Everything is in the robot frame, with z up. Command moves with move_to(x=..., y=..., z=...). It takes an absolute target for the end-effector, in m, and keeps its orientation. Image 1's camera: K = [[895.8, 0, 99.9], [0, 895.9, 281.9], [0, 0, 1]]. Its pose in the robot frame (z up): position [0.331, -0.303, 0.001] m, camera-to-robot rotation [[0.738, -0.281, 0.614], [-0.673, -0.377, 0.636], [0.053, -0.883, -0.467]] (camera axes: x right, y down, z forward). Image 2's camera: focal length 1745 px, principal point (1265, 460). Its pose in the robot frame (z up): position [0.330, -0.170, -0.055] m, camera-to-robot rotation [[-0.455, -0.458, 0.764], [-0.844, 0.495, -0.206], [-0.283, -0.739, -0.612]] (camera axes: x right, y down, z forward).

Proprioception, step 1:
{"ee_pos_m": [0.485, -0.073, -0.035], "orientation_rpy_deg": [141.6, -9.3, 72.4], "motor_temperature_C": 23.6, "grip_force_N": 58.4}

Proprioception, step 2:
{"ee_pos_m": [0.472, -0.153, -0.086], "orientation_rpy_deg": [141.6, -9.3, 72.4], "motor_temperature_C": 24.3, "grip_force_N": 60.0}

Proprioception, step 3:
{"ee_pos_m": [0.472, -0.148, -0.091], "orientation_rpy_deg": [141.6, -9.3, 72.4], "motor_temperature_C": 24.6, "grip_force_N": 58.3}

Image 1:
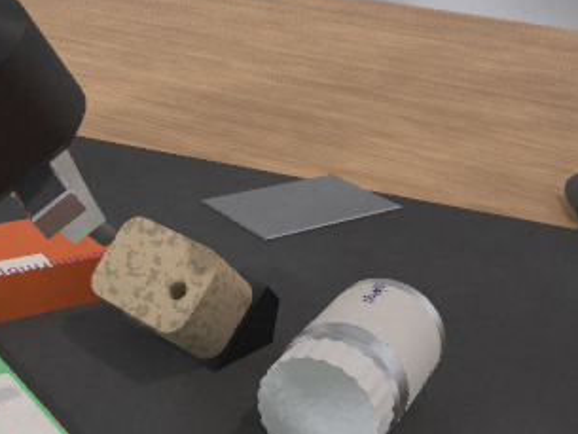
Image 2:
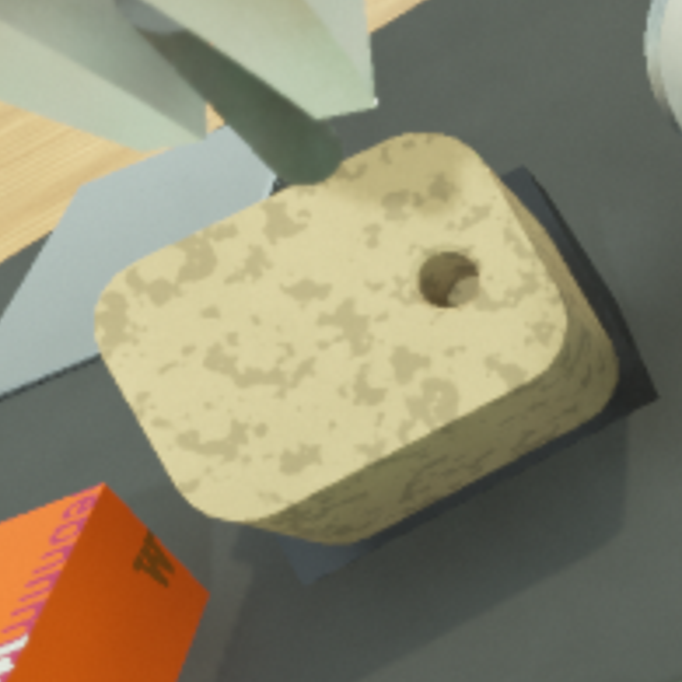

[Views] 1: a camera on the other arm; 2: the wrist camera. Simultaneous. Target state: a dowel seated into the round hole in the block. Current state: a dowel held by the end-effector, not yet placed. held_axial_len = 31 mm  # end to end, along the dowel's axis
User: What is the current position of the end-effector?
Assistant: [0.472, -0.148, -0.091]
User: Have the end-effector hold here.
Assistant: move_to(x=0.472, y=-0.148, z=-0.091)
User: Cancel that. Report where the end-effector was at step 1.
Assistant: [0.485, -0.073, -0.035]
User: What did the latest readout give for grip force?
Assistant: 58.3 N
